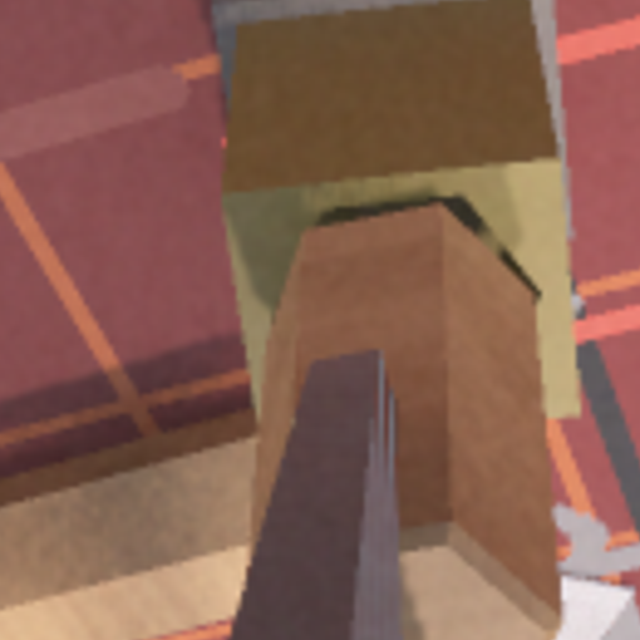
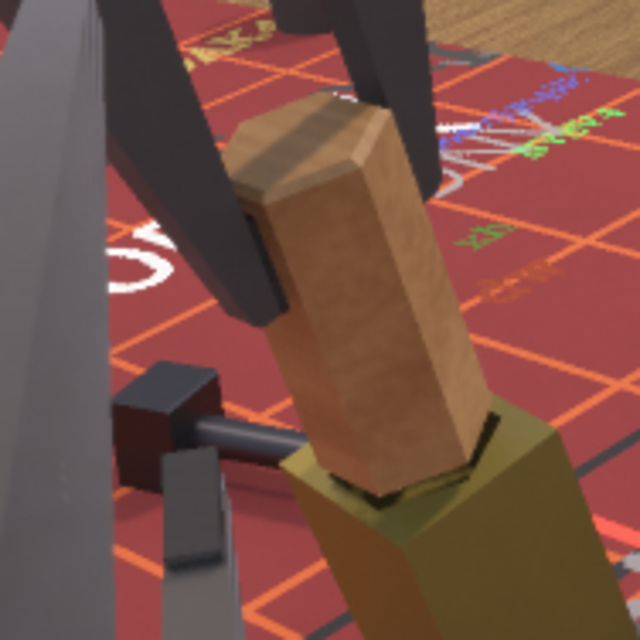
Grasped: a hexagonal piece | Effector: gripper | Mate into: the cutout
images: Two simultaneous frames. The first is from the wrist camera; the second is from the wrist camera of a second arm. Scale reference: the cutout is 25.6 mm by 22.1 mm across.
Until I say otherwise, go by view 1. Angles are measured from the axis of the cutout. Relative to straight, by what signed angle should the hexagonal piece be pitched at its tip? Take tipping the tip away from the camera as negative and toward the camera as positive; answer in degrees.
-2.2°

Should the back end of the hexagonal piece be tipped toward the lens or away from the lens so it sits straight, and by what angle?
Toward the lens, 2.2°

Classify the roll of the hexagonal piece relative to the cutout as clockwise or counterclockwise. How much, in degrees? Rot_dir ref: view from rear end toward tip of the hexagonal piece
6.5° counterclockwise

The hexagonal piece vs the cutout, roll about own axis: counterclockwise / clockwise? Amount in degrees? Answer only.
6.5° counterclockwise
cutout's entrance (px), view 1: (405, 307)
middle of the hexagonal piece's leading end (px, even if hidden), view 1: (398, 311)
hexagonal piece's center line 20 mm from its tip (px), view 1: (399, 433)
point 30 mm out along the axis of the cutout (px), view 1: (414, 484)
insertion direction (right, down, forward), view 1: [-0.02, -0.58, 0.81]
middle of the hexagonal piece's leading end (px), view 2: (408, 441)
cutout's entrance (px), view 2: (414, 447)
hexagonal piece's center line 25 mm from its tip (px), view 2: (353, 297)
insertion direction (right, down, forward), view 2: [0.39, 0.77, 0.50]
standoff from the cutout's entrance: 2.0 mm
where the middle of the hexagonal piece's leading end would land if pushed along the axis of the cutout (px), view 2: (412, 451)
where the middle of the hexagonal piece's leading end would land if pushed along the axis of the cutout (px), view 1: (398, 301)

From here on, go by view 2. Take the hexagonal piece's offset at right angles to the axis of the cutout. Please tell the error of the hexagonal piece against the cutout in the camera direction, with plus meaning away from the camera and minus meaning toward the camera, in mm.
-0.8 mm
